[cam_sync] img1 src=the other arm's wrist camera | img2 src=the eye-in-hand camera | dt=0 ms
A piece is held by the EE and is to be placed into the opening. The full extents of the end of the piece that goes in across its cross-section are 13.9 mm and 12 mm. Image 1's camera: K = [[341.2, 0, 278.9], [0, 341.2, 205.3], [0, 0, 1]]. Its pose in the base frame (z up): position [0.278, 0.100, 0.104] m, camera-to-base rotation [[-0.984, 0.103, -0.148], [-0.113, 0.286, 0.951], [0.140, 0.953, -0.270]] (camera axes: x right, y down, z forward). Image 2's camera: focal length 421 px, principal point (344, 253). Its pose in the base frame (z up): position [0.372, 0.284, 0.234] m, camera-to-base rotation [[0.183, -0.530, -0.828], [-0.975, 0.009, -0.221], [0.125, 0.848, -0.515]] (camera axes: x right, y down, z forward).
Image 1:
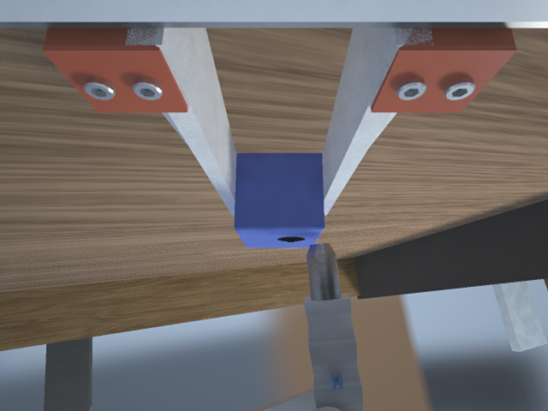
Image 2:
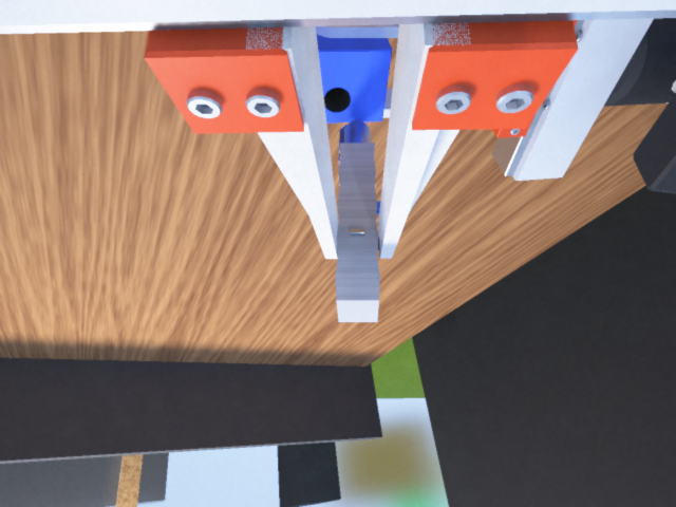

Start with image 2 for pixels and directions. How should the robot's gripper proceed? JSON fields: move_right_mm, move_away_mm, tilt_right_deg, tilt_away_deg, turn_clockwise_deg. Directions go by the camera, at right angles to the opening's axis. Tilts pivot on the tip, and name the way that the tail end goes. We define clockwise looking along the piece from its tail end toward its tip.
{"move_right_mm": -6.1, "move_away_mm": -13.2, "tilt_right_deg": 9, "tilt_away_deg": -4, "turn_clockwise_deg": 5}

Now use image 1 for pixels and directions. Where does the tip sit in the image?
(319, 243)

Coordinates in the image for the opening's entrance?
(291, 239)

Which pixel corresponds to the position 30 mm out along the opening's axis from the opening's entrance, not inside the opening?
(291, 311)

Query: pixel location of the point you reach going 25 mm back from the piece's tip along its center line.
(327, 307)

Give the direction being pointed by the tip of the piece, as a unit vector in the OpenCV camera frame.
[-0.10, -0.99, 0.13]

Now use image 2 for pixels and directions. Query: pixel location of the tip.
(357, 126)

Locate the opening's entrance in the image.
(337, 100)

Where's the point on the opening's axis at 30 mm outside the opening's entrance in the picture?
(346, 140)

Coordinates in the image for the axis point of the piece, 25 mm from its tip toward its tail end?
(357, 164)

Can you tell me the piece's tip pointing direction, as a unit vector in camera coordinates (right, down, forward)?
[0.01, -0.83, 0.56]

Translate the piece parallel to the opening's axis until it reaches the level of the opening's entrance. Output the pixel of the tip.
(356, 121)

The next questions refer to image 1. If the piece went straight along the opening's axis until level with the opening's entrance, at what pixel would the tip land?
(319, 235)

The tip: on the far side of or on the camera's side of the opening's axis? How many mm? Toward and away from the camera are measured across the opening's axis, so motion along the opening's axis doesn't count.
8.4 mm to the camera's side

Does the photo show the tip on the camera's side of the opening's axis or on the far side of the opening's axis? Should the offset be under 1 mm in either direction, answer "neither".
Camera's side
